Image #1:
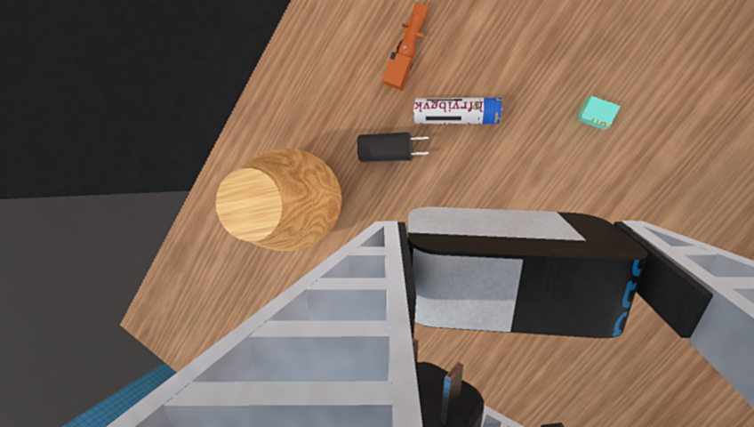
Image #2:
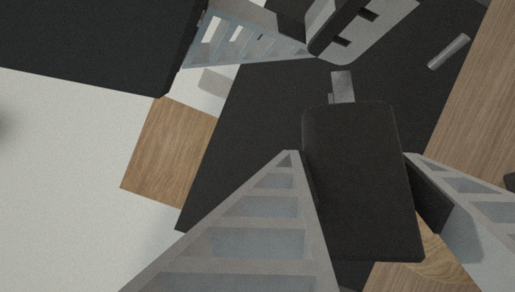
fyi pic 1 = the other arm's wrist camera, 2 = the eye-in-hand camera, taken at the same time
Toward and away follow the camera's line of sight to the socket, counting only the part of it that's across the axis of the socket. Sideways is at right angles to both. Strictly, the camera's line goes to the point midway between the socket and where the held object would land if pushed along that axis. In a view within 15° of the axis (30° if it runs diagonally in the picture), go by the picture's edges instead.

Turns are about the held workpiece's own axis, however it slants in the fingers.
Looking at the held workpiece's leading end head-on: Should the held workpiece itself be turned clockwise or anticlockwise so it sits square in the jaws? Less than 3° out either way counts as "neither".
Anticlockwise
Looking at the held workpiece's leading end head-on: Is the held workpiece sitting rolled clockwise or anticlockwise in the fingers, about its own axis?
Clockwise
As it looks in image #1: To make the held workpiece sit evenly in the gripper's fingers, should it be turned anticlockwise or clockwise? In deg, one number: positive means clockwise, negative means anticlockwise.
-10.4
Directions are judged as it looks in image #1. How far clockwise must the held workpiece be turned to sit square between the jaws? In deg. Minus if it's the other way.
-10.4
